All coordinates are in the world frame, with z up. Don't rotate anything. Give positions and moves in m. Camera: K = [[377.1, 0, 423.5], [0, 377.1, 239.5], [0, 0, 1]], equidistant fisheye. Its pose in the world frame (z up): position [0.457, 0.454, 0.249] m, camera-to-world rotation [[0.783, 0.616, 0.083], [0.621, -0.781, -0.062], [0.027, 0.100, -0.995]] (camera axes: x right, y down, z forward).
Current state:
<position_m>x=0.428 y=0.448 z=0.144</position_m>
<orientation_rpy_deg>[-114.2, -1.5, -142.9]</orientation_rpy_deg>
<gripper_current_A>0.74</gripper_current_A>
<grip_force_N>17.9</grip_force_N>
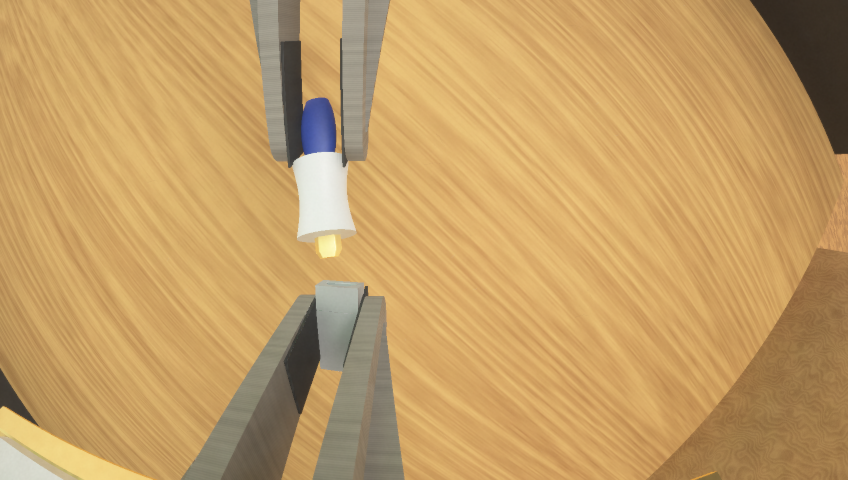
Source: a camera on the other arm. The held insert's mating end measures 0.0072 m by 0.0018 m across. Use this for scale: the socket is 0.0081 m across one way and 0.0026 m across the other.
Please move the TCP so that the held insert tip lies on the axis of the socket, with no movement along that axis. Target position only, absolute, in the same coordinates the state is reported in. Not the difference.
x=0.431 y=0.450 z=0.146
